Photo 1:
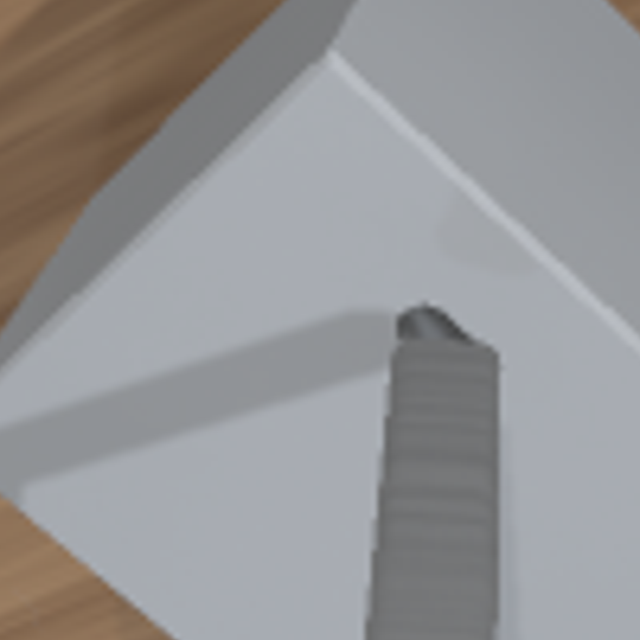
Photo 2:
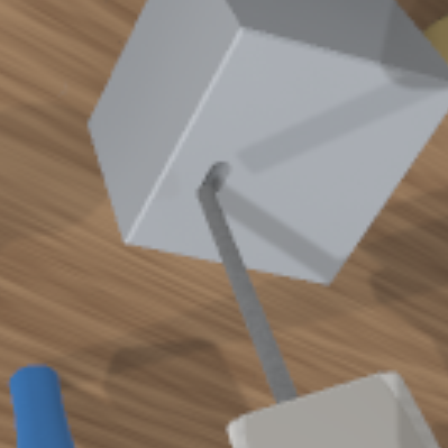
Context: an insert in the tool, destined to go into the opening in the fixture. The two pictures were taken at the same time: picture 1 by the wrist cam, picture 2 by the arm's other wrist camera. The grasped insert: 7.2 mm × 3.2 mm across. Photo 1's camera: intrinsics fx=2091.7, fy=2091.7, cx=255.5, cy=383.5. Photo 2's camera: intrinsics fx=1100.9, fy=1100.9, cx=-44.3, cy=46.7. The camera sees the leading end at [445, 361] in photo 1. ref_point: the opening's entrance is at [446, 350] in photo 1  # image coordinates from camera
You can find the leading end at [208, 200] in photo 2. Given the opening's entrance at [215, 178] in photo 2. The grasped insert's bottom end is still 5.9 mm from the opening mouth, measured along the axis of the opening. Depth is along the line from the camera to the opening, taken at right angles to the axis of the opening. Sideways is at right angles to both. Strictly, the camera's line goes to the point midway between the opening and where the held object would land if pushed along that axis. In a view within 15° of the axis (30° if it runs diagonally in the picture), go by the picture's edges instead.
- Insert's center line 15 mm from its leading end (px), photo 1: [438, 495]
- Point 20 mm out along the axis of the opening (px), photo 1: [387, 523]
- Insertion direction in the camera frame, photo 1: [0.25, -0.54, 0.80]
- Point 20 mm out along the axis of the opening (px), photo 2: [247, 249]
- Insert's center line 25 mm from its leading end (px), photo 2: [240, 281]
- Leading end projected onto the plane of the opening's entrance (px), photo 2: [199, 180]
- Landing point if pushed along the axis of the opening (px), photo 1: [461, 314]
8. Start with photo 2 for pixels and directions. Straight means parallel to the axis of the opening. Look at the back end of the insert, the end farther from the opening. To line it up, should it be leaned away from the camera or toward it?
Away
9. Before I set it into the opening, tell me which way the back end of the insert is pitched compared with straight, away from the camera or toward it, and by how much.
Toward the camera by 8.8°
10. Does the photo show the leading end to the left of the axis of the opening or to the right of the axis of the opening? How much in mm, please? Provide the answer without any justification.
Left, 3.0 mm
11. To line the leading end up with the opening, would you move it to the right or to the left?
Right
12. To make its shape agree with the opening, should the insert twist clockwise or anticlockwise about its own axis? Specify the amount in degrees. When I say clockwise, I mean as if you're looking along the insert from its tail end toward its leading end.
Clockwise, 40.8°
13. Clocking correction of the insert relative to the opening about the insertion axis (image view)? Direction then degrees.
CW 40.8 deg
